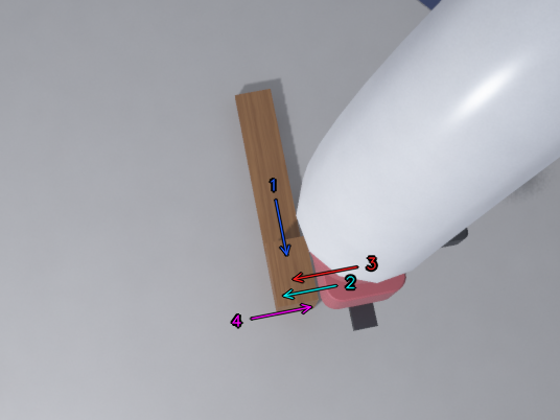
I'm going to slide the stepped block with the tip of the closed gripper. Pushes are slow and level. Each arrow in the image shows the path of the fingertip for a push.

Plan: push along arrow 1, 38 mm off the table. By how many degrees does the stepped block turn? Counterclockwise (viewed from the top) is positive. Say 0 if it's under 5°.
0
